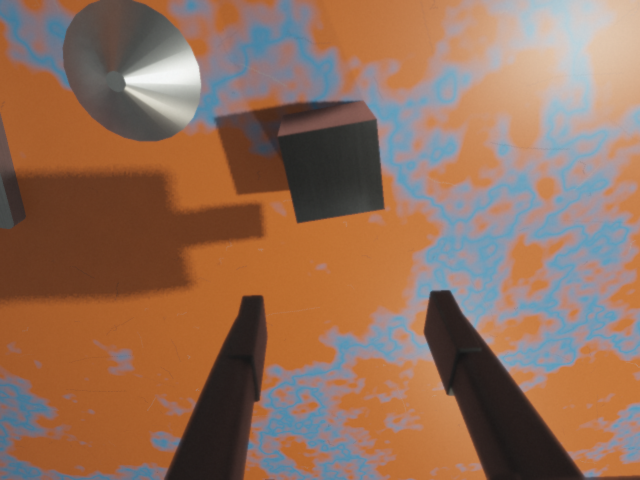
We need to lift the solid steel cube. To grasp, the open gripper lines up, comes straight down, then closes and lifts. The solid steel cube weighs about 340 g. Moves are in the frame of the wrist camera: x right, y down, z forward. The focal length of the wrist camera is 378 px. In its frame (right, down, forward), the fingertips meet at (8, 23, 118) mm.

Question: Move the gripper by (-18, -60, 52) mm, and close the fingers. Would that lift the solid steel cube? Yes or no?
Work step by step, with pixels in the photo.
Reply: Open fingertips: (242, 159) and (354, 157)
Their height above the table: 3 mm
Way in: a finger hits the solid steel cube at (379, 162).
Answer: No

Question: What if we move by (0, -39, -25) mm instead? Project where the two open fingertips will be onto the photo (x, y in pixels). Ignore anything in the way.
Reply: (251, 178) and (454, 174)

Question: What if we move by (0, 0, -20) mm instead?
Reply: (254, 332) and (448, 327)

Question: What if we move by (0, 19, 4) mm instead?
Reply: (267, 373) and (422, 368)

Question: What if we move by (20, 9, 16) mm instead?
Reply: (330, 331) and (470, 327)
